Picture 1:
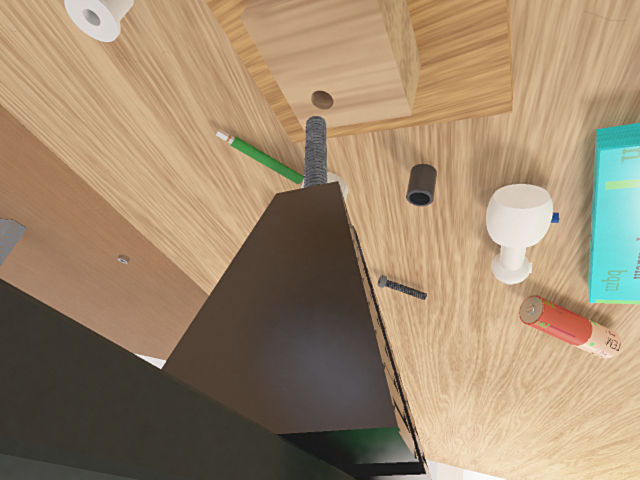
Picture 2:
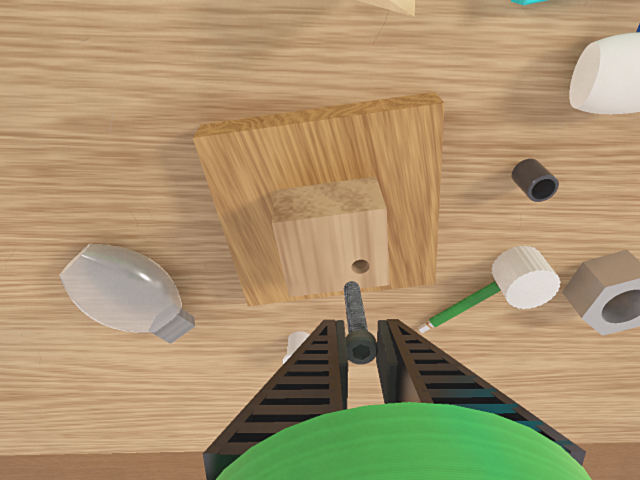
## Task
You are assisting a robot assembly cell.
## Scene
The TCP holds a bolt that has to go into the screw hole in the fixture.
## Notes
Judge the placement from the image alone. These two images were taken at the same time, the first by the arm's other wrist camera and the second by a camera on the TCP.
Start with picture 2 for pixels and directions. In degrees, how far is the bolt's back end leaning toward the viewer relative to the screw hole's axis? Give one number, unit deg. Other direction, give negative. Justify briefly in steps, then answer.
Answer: Tip at [351, 287]
30 mm back along its center line: [358, 335]
If it were straight, that would be at [361, 355]
The difference has a component of 17.5 px toward the viewer
At about 2.19 px/mm, that's 17.5 / 2.19 = 8.0 mm
Its back end leans asin(8.0 / 30) = 15° that way, so its tip points away from the viewer
So: +15
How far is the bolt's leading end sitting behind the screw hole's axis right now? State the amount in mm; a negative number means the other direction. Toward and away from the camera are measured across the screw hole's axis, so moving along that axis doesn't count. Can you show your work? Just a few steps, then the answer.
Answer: Picture 2: tip at [351, 287], screw hole at [360, 266]
Picture 1: tip at [316, 123], screw hole at [322, 100]
Let g be the gap along the axis, d the offset away from picture 2's camera, and s the offset to the right in picture 2
s ≈ -4.6 mm
In picture 2 it looks 7.0 mm out along the axis: 0.65 g + 0.76 d + 0.02 s = 7.0
In picture 1 it looks 0.6 mm across the axis (right is positive): -0.75 d + 0.67 s = 0.6
Solving: g = 16.7 mm, d = -4.9 mm
So: -4.9
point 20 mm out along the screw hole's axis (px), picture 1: [305, 146]
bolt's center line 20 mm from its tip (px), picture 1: [315, 174]
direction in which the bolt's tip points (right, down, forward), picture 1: [0.00, -0.81, 0.59]
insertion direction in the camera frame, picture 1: [0.24, -0.84, 0.48]
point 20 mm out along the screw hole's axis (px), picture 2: [366, 302]
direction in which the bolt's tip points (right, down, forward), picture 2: [0.00, -0.35, 0.94]
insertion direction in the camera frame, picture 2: [-0.04, -0.59, 0.81]
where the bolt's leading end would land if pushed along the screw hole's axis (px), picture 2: [347, 259]
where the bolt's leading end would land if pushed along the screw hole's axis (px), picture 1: [329, 84]
